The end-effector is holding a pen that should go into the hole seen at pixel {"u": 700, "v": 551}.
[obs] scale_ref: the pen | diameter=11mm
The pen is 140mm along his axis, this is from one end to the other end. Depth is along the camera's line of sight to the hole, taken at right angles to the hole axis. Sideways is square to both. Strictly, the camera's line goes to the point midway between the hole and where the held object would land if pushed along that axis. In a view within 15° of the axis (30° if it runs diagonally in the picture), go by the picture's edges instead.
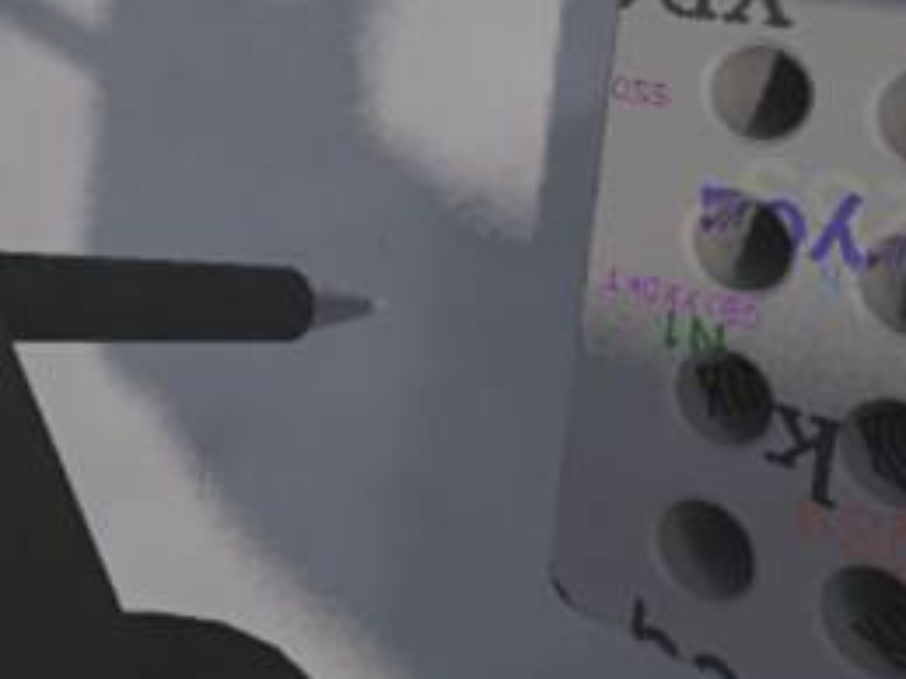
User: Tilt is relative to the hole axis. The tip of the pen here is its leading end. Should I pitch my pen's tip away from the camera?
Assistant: No.

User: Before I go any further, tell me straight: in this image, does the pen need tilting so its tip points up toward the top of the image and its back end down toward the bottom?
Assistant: Yes

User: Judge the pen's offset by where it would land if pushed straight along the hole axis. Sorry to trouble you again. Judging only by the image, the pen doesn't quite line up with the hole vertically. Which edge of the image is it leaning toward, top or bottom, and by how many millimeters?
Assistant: Top, 38.5 mm

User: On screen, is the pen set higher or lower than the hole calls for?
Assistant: higher

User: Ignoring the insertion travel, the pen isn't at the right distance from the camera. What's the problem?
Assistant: It's too far from the camera.
